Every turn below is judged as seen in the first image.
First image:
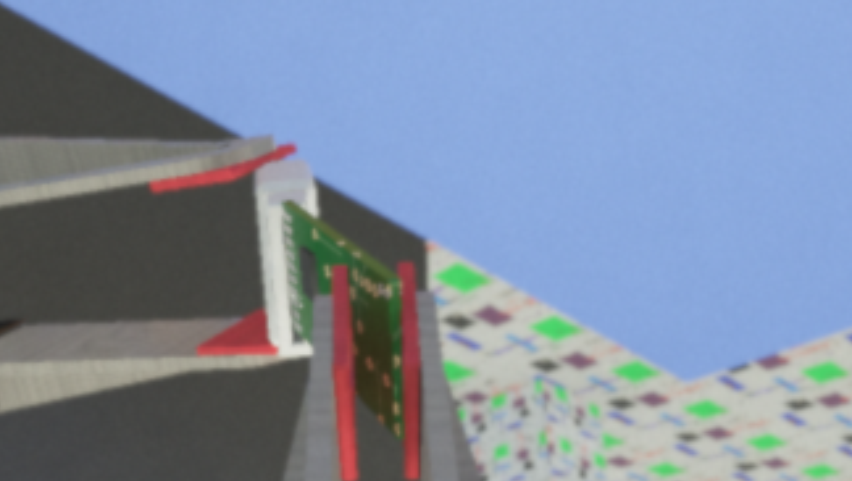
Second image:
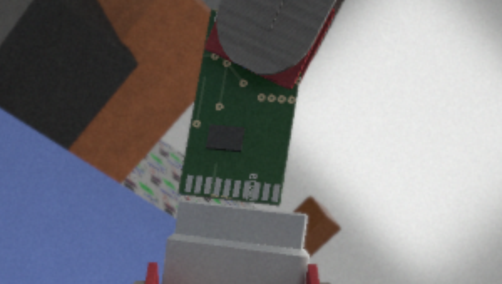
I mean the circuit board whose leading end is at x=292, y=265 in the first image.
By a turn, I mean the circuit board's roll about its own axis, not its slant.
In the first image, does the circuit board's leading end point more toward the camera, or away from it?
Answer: away
